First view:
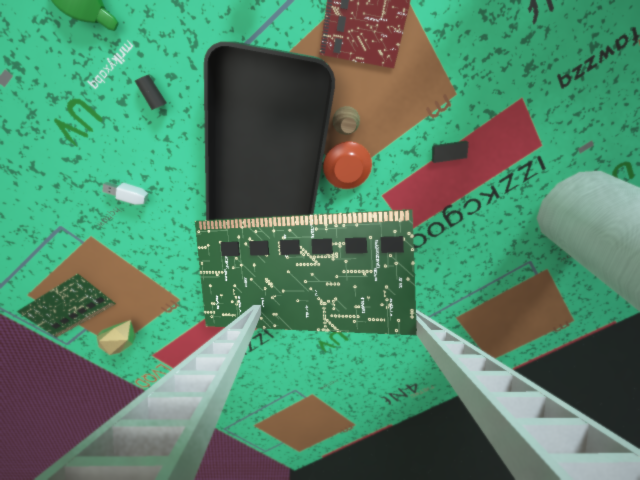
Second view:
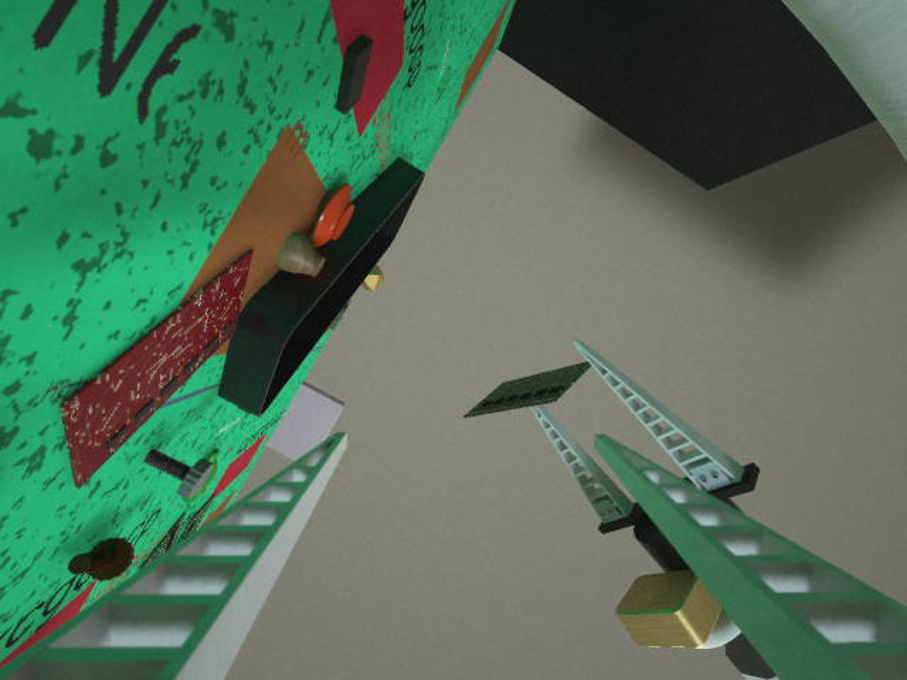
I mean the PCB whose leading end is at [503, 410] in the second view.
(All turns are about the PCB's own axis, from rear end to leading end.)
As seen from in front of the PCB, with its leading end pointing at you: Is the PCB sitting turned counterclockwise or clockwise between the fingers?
Clockwise
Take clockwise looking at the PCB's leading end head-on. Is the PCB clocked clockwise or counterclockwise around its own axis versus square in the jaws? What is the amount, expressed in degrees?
16° clockwise
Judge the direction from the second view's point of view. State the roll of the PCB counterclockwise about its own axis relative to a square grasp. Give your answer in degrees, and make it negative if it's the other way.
-16
